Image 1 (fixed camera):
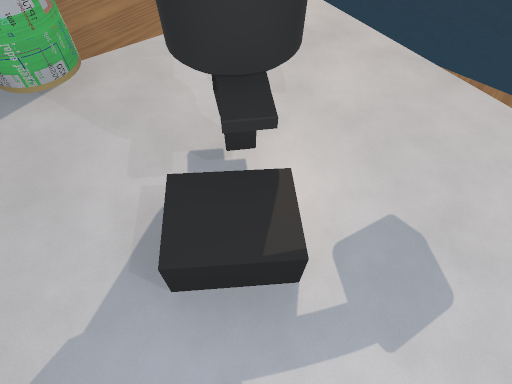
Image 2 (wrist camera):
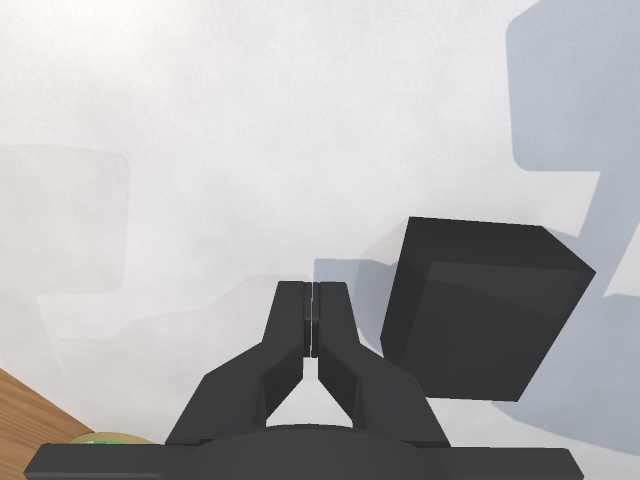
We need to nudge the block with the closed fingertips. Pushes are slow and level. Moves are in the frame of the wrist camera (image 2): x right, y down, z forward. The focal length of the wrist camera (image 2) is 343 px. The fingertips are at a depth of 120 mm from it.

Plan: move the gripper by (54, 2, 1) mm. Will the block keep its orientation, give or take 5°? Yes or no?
No
